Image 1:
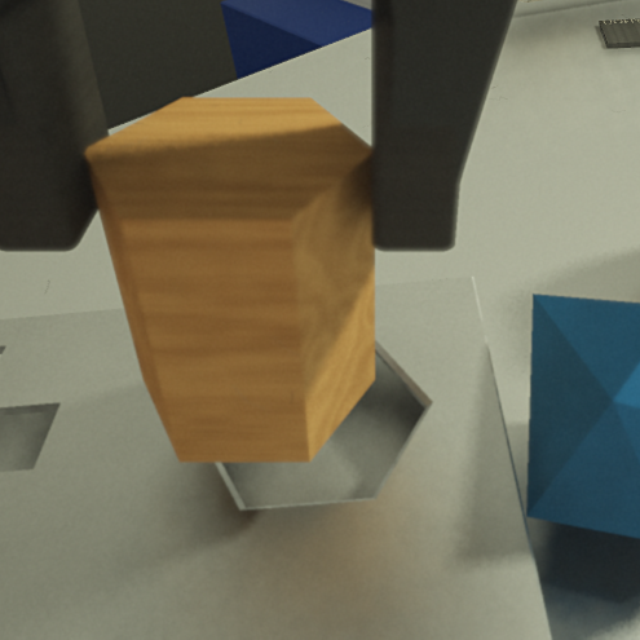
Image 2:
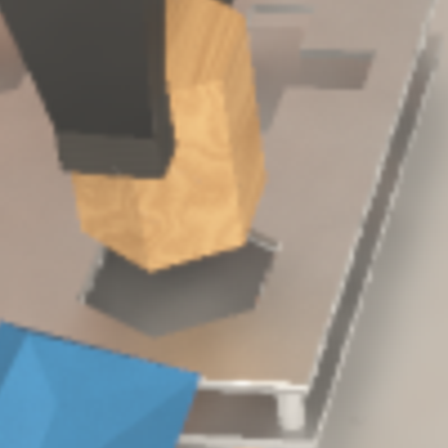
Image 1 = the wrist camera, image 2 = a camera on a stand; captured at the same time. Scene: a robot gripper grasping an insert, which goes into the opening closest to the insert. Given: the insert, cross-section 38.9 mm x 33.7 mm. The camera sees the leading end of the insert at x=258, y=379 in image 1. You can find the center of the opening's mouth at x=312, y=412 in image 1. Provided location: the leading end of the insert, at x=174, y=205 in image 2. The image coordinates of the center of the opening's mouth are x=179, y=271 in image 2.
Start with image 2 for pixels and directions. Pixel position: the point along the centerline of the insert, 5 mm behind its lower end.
x=171, y=186

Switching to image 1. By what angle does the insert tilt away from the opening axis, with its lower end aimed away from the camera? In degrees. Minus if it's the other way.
0

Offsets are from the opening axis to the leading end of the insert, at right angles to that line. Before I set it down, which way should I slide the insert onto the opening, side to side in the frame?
Right

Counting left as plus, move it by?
-7.5 mm

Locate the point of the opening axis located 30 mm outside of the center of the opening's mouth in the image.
x=283, y=283

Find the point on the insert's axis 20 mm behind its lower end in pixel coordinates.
x=246, y=286

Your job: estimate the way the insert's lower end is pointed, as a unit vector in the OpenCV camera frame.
[0.00, 0.81, 0.59]

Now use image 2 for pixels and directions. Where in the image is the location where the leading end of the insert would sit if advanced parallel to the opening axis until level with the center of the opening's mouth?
x=181, y=248

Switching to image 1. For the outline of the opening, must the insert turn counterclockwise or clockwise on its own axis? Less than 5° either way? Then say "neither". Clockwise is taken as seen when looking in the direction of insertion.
neither

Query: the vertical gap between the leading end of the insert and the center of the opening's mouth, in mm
11.0 mm

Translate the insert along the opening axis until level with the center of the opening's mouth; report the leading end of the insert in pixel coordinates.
x=270, y=421

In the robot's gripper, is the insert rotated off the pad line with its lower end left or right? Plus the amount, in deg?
0°

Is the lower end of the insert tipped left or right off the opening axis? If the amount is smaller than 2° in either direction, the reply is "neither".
left

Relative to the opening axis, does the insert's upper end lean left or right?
right

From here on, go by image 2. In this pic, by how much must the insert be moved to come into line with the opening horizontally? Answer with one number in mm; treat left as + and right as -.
+1.1 mm

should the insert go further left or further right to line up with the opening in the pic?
further left
